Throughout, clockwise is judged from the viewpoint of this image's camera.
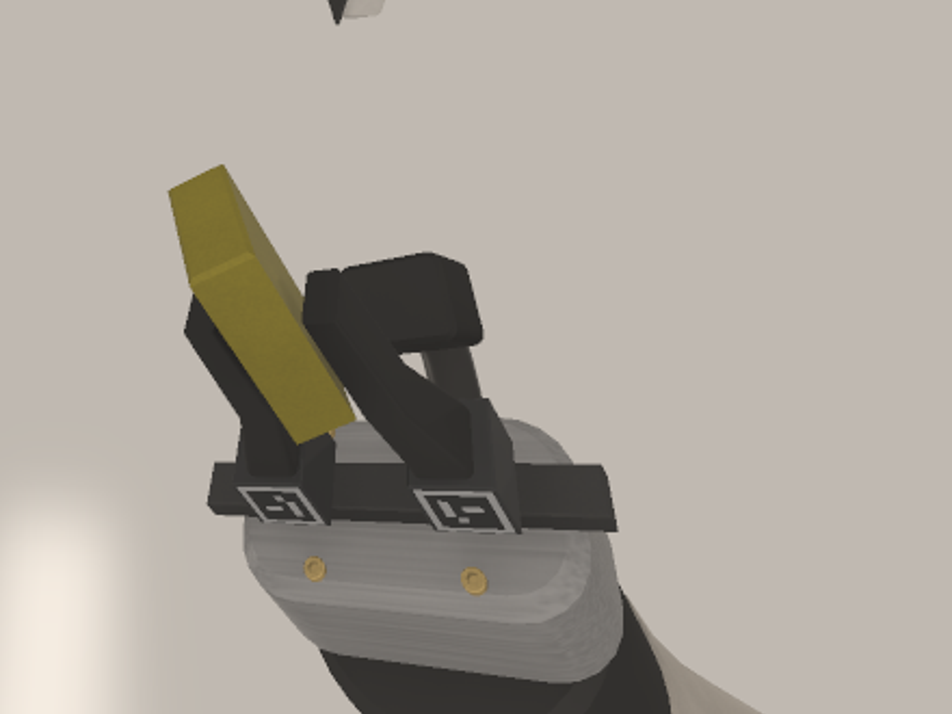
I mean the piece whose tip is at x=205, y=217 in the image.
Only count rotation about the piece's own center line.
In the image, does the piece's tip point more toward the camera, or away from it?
toward
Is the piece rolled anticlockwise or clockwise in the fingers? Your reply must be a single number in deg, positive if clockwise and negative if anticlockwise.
-23
